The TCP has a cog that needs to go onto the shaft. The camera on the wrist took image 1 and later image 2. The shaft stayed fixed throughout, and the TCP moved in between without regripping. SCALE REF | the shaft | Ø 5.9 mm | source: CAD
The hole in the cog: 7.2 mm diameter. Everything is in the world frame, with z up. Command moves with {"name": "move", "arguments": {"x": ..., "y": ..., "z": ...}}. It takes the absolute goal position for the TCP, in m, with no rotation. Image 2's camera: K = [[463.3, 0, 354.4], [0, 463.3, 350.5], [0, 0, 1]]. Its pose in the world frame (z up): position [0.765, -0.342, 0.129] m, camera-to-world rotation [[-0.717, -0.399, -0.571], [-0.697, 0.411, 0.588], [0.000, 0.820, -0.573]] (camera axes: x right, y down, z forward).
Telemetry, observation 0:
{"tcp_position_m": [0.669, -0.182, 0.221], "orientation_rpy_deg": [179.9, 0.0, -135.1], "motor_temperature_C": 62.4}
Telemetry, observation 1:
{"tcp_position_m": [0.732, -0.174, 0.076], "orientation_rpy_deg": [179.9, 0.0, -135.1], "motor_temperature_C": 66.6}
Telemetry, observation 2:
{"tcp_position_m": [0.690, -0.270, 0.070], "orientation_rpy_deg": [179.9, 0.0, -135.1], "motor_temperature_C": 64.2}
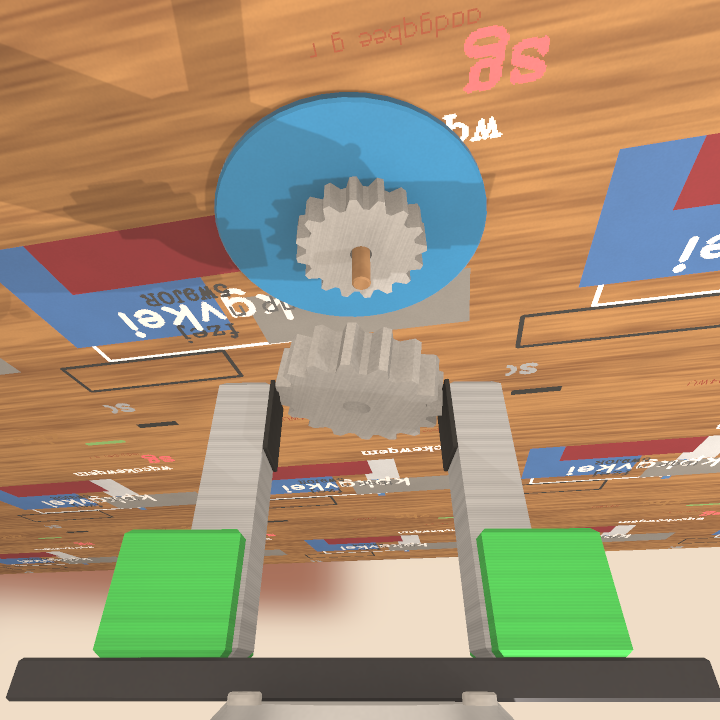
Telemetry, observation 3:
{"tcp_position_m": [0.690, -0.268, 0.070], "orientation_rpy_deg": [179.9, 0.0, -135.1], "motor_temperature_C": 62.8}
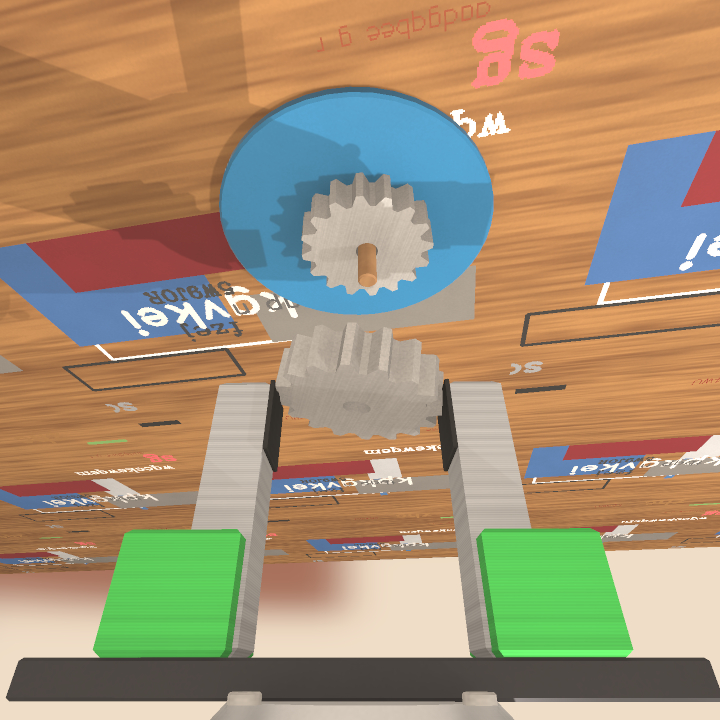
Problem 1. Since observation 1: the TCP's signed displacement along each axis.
[-0.042, -0.094, -0.006]
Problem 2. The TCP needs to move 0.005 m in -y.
{"name": "move", "arguments": {"x": 0.690, "y": -0.273, "z": 0.070}}
